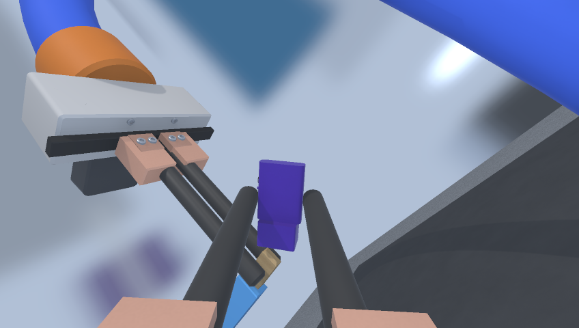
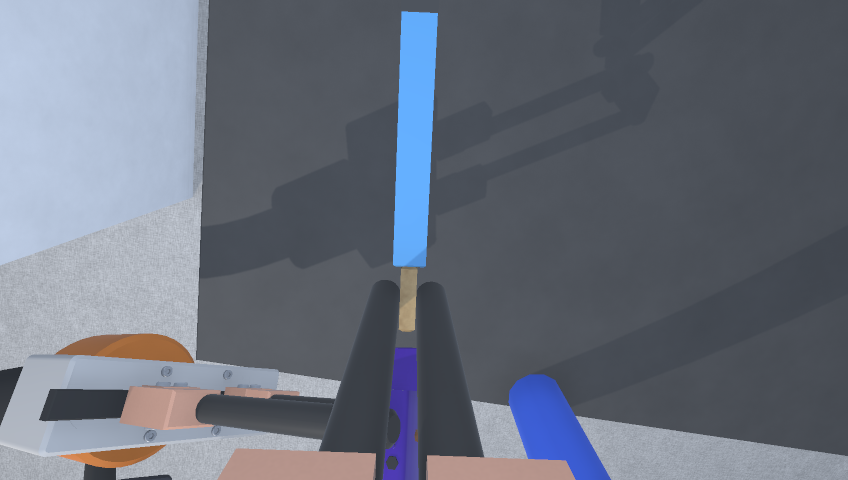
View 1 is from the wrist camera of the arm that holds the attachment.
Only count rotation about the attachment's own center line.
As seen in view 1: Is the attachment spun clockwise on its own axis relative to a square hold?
yes
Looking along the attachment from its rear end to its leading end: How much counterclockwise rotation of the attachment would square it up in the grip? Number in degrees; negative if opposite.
+11
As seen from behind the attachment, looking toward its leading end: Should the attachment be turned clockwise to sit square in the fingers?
no
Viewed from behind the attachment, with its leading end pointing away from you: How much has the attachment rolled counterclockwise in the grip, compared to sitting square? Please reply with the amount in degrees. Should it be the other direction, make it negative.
-11
